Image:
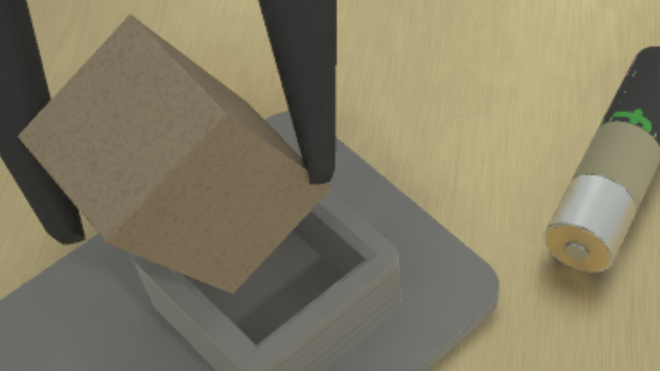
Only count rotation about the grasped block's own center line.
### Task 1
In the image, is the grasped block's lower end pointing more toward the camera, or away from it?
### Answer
away
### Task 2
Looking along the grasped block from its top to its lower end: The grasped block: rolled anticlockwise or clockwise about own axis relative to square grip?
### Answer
anticlockwise
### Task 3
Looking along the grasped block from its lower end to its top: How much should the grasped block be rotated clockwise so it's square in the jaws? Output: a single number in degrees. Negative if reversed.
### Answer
-25
